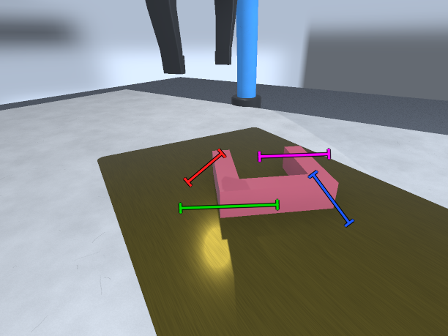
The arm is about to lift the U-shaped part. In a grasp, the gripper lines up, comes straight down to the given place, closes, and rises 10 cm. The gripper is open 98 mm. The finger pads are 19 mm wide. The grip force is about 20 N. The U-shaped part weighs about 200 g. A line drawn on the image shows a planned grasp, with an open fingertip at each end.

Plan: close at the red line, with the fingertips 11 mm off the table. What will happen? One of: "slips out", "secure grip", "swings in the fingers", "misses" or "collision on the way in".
slips out
